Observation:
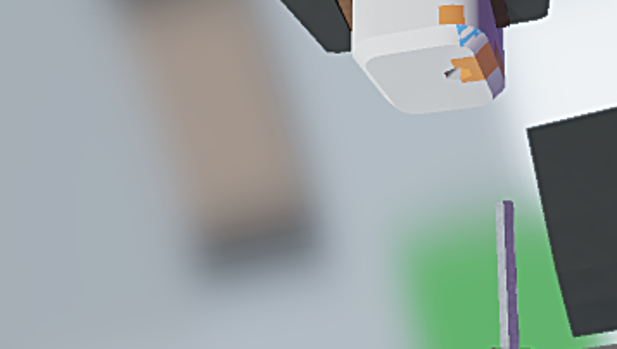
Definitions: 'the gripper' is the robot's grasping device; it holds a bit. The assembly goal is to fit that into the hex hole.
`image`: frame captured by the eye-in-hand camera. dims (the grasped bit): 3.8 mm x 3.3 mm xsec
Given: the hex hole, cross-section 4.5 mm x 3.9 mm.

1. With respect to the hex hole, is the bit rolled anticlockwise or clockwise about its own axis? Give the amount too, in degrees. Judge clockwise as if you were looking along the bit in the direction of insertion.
Unclear from this view: probably between 14 degrees clockwise and 24 degrees anticlockwise. I'd look again from closer, or from another side.
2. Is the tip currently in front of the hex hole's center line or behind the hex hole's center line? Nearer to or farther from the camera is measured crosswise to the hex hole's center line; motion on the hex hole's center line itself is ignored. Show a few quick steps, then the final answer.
Tip at [504, 202], hex hole at [457, 73]
Gap along the axis ≈ 10.4 mm
Pushed straight in, it lands at [502, 152]
Its miss has a component of 79.7 px away from the viewer
Scale that way ≈ 2.13 px/mm
Offset = 79.7 / 2.13 = 37.4 mm
Answer: Behind
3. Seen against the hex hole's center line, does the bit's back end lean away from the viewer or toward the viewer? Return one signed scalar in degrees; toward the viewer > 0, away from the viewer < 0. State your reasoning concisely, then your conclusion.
If it were straight, the bit would be seen about 74° from end-on
It's seen about 78° from end-on
Its back end leans 78 - 74 = 4° away from the viewer, so its tip points toward the viewer
Answer: -4
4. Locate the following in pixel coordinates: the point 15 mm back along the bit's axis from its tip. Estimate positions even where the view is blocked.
[507, 277]
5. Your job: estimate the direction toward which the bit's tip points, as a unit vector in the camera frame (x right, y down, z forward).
[0.01, -0.98, 0.19]
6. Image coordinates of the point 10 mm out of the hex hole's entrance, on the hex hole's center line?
[458, 133]
